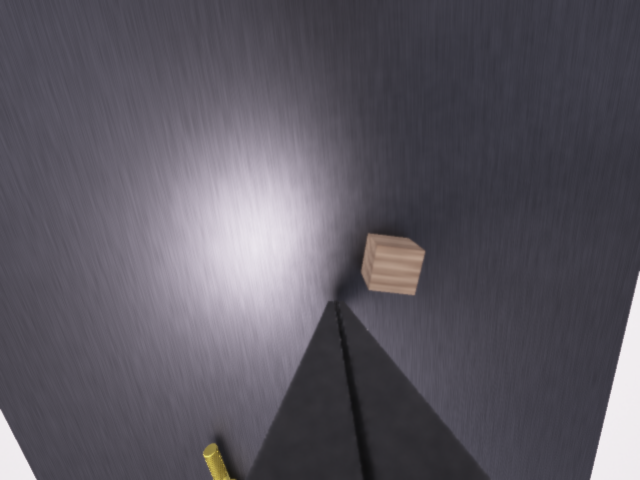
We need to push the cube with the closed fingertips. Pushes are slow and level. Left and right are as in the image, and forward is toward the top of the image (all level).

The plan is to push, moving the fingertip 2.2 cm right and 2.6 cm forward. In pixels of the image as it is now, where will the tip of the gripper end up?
(383, 261)

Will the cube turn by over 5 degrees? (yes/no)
yes
